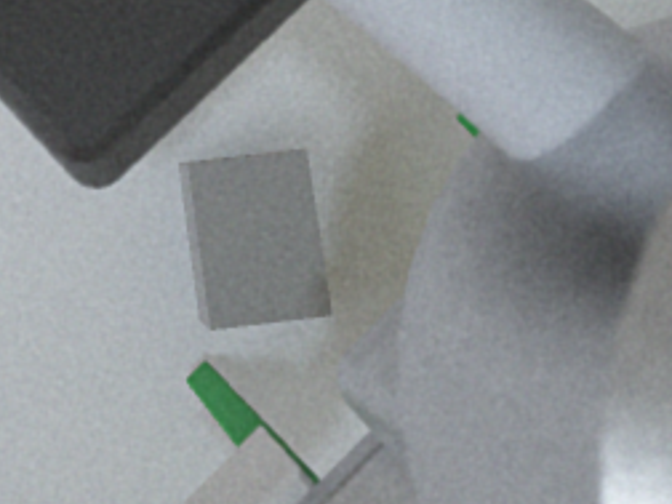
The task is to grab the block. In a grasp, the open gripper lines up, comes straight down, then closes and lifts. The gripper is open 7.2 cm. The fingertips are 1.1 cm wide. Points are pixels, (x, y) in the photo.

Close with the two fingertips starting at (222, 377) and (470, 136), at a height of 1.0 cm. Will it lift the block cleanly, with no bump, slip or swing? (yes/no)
no
